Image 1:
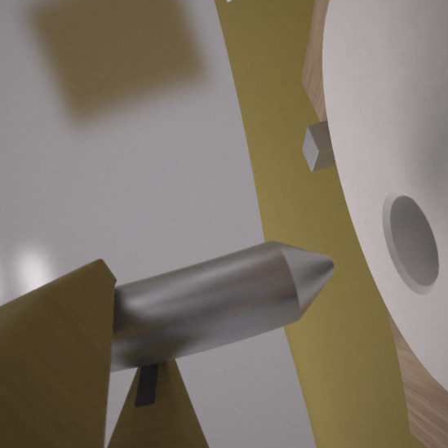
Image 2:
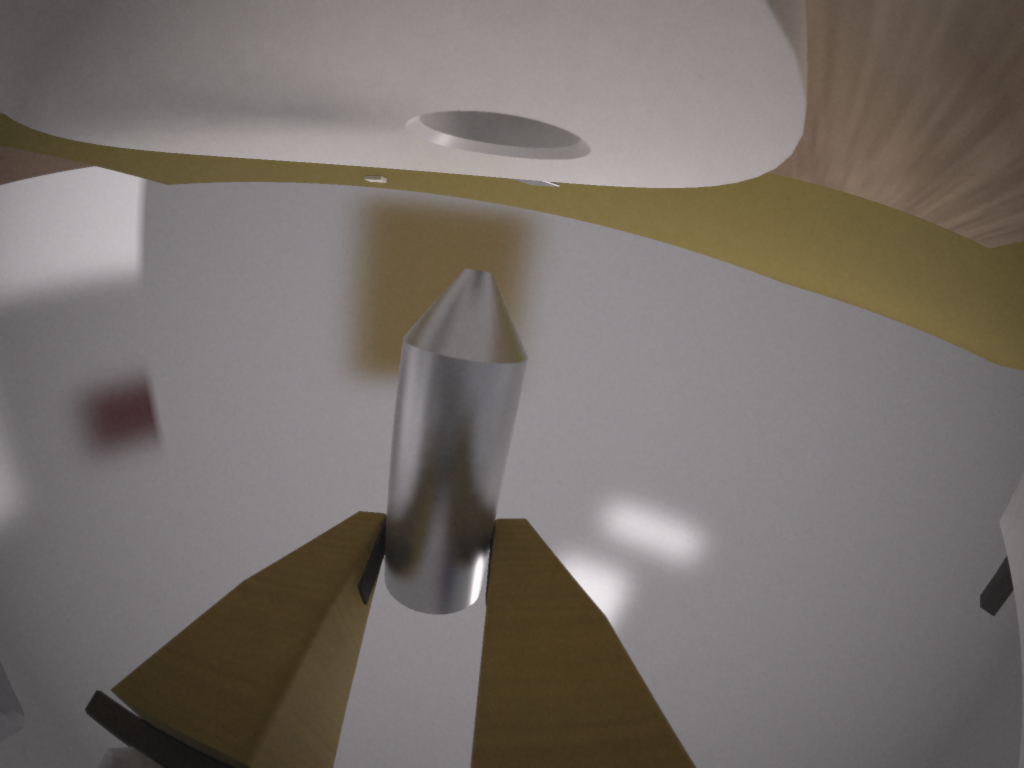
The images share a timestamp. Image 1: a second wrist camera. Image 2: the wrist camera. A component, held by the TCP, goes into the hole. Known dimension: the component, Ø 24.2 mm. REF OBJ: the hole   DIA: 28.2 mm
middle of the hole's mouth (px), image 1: (407, 243)
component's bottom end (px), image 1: (330, 264)
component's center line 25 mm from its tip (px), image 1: (248, 292)
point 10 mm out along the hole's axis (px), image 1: (379, 255)
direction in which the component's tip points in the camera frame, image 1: [0.96, -0.29, -0.01]
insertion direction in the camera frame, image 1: [0.95, -0.29, -0.11]
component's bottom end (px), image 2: (479, 270)
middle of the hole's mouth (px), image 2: (498, 138)
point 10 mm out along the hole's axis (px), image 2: (489, 192)
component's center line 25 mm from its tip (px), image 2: (457, 397)
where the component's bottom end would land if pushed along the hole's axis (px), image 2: (497, 143)
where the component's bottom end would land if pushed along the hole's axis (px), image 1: (401, 237)
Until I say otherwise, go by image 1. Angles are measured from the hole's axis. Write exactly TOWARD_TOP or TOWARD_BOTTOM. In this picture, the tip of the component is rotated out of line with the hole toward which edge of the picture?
TOWARD_TOP
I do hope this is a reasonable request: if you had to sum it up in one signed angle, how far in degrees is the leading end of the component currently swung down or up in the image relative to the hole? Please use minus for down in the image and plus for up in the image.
+2°
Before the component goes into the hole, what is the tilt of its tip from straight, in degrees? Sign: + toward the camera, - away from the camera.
-6°
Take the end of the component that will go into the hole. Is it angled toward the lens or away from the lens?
Away from the lens
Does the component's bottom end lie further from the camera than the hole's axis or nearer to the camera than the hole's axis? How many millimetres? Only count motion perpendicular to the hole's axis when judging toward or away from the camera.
2.8 mm further
